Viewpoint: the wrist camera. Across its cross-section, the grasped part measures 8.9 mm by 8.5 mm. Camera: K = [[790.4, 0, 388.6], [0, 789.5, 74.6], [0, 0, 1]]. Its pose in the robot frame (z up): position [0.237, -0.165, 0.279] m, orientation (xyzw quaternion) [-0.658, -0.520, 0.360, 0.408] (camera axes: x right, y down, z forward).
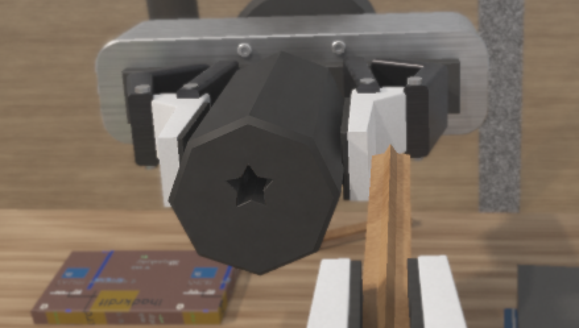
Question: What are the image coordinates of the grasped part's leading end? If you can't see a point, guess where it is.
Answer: [391, 159]
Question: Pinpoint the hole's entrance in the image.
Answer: [250, 187]
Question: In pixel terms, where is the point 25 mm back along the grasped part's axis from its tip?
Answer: [389, 223]
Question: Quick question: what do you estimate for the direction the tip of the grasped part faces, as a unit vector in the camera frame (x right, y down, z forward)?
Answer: [0.02, -0.43, 0.90]
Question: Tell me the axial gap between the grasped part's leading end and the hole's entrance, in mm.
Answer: 3.3 mm
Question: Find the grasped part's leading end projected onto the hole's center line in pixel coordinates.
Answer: [247, 192]
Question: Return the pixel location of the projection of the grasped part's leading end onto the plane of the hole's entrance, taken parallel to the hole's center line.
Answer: [390, 154]
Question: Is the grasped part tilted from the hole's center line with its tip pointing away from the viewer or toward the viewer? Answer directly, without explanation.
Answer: Toward
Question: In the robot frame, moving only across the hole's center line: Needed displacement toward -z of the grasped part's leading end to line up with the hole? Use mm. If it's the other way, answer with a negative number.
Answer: 6.3
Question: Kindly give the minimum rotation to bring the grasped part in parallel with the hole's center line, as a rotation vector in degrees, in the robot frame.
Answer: [-2, -11, 3]
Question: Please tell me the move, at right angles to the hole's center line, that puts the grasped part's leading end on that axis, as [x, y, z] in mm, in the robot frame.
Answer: [-4.8, -34.1, -6.3]
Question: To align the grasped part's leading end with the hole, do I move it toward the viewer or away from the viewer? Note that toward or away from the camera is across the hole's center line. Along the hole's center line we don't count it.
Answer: Away
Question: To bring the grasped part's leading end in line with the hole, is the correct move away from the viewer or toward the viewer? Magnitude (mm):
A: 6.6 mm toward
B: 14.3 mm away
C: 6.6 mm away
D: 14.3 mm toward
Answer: B
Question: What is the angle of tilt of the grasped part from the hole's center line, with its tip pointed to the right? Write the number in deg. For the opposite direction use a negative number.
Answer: 0
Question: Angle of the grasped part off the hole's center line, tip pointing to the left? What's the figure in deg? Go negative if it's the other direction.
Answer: 0
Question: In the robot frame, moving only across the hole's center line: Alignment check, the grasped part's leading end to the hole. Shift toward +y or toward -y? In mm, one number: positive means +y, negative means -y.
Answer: -34.1
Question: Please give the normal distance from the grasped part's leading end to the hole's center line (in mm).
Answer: 35.0 mm
